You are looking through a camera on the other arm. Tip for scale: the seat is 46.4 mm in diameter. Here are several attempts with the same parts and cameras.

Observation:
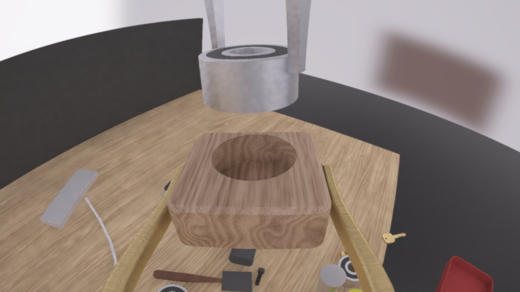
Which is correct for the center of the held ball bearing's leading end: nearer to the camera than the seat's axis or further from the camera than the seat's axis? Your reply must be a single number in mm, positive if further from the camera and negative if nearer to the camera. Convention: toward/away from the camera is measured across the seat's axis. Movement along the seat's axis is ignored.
0.0
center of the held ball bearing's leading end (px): (250, 94)
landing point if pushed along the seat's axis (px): (253, 154)

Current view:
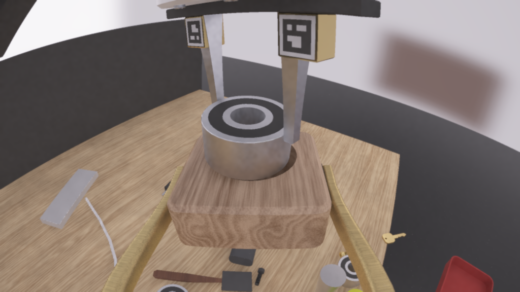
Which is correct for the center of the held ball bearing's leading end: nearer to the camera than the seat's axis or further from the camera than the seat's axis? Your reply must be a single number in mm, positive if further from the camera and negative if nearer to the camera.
-0.6
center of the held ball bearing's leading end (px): (247, 150)
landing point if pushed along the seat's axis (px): (247, 155)

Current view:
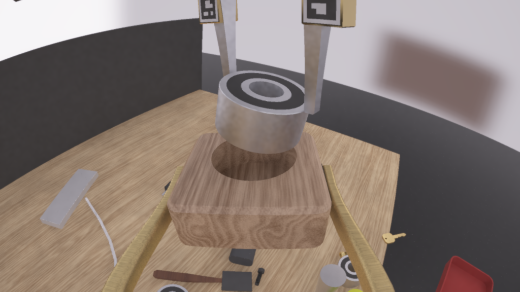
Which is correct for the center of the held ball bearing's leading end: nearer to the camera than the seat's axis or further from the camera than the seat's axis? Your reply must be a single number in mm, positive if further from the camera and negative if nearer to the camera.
3.4
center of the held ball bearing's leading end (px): (258, 125)
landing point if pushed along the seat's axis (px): (259, 150)

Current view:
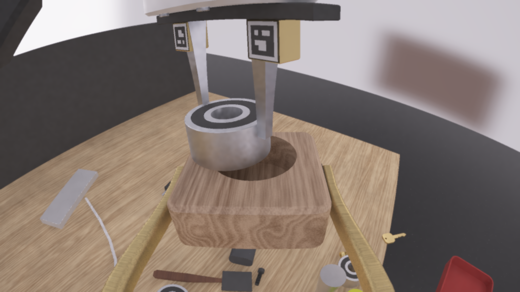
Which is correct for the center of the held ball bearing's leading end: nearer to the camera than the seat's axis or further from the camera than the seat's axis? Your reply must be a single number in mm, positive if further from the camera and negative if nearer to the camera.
8.5
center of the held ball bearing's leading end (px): (230, 147)
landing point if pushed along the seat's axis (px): (230, 148)

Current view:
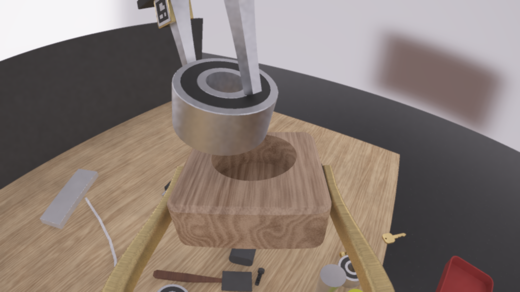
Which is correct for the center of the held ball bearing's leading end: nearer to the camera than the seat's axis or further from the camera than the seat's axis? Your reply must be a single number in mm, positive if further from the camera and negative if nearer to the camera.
-6.0
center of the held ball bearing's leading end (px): (220, 120)
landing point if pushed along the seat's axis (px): (225, 162)

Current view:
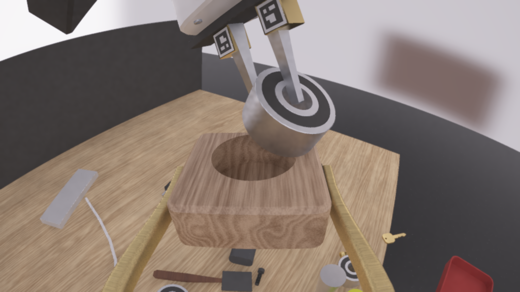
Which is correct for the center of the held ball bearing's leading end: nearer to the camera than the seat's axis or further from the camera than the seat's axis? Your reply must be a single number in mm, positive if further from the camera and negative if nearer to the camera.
13.4
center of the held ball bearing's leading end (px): (280, 122)
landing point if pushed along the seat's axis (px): (280, 141)

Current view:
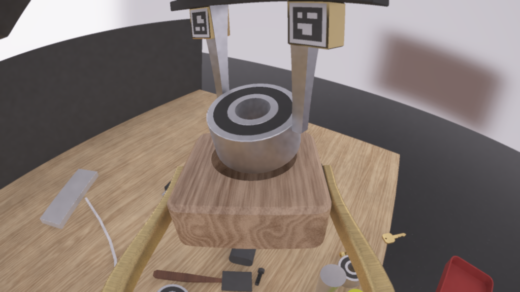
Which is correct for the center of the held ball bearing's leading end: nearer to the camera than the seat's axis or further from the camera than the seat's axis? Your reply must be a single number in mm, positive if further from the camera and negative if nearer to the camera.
2.1
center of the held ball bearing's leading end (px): (257, 140)
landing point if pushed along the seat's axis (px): (258, 152)

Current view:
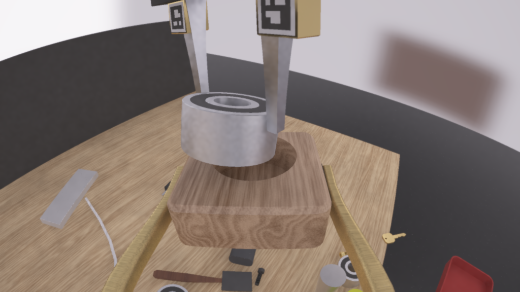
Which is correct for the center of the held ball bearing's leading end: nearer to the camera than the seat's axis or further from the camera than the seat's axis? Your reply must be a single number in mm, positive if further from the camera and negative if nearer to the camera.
-10.3
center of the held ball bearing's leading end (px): (228, 145)
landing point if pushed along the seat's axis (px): (230, 167)
